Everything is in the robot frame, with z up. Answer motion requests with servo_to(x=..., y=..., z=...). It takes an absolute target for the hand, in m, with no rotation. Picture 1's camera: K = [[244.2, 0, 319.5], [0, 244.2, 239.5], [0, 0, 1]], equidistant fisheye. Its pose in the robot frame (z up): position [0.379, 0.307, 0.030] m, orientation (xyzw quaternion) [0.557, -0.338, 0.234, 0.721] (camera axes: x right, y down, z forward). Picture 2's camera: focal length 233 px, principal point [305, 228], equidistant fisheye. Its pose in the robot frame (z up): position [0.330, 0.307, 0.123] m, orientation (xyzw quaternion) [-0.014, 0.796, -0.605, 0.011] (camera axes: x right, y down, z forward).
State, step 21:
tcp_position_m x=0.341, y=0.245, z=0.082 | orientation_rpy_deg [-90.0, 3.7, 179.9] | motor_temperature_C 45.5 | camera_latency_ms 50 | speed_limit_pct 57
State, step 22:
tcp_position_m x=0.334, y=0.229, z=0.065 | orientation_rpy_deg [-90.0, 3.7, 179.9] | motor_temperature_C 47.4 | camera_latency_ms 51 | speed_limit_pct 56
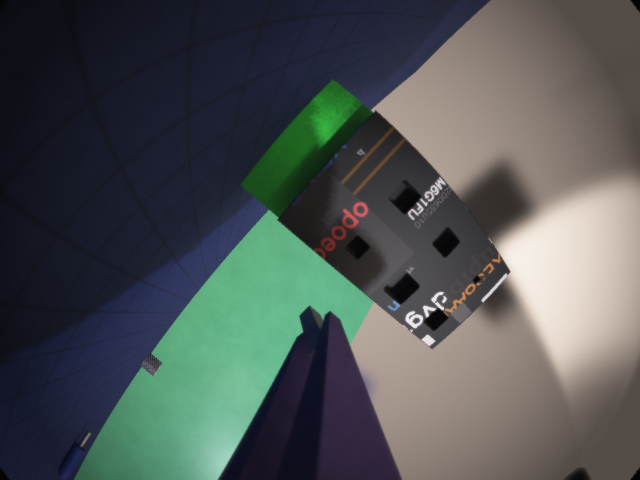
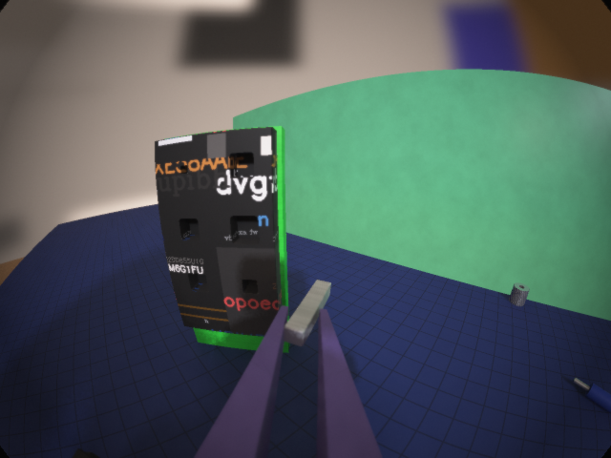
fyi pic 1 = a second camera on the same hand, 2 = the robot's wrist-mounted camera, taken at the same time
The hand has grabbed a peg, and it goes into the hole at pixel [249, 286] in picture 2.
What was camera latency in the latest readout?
51 ms
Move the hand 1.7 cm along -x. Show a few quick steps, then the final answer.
Now at x=0.334, y=0.229, z=0.065
Move by x=-0.017, y=0.000, z=0.000
x: 0.334 - 0.017 = 0.317
y: 0.229 + 0.000 = 0.229
z: 0.065 + 0.000 = 0.065
Answer: servo_to(x=0.317, y=0.229, z=0.065)
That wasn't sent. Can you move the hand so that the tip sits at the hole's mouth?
servo_to(x=0.372, y=0.222, z=0.060)
